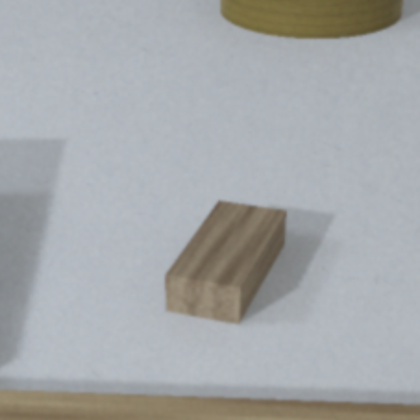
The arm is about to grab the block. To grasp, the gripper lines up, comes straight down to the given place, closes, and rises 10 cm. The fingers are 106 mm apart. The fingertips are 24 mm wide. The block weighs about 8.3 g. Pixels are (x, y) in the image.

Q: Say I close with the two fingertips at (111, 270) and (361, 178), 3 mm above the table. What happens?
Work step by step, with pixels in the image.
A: Way in: clear.
The fingers overlap it by 9 mm from their tips.
They only catch its edge, so the first finger pushes it aside.
Answer: A finger catches its edge, and pushes it aside.
